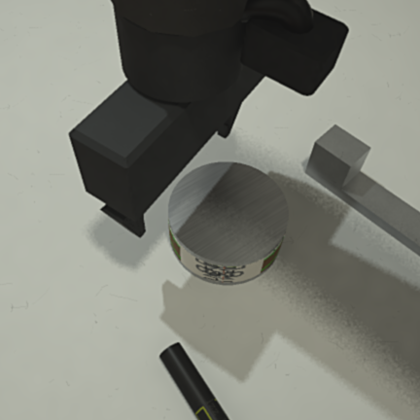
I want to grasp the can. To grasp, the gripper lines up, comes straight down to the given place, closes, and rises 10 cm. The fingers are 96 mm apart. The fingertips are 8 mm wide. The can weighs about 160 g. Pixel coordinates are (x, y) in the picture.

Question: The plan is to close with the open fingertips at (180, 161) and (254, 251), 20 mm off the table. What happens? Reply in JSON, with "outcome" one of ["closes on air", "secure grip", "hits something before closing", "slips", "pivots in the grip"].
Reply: {"outcome": "hits something before closing"}
